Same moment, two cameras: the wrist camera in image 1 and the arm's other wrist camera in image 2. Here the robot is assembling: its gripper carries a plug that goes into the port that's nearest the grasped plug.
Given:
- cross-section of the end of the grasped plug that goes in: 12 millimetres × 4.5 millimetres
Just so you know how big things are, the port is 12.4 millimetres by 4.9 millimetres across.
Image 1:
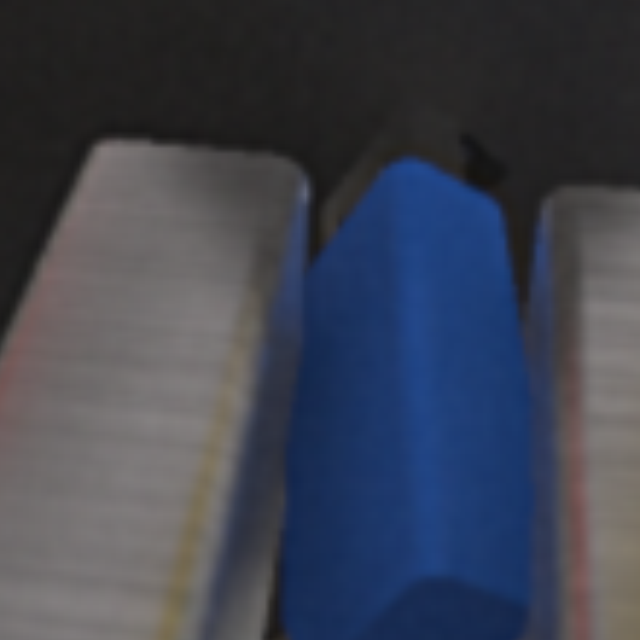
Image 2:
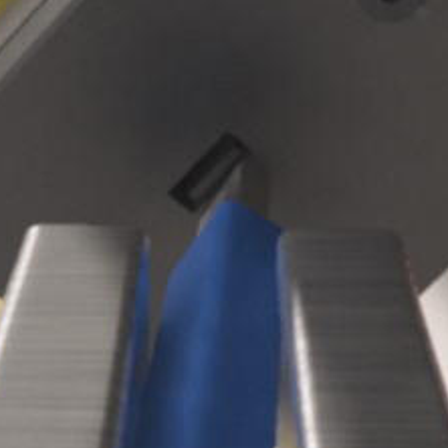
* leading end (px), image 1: [388, 164]
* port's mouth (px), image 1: [430, 197]
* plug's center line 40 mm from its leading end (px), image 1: [412, 557]
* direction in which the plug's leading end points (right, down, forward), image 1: [-0.07, -0.55, 0.83]
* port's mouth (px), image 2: [210, 173]
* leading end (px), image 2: [235, 197]
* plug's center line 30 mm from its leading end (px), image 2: [210, 375]
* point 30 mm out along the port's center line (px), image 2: [216, 338]
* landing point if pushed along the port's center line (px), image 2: [235, 193]
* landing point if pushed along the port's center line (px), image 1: [389, 158]
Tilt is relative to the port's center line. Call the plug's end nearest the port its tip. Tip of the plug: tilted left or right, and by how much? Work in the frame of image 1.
Left by 8°
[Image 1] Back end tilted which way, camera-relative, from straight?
Toward the camera.
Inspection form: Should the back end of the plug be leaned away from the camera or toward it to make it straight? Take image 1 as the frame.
The back end should be leaned 2° away from the camera.
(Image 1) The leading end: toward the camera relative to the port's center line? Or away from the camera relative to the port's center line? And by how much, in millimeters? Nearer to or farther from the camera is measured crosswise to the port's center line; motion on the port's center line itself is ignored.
toward, 3 mm
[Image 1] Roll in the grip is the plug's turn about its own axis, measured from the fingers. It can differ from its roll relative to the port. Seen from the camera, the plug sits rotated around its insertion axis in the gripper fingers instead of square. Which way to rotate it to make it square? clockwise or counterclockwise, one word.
counterclockwise
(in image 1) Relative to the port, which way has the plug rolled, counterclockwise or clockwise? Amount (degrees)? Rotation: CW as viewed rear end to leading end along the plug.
counterclockwise, 12°
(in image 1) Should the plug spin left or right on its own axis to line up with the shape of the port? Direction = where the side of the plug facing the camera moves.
right
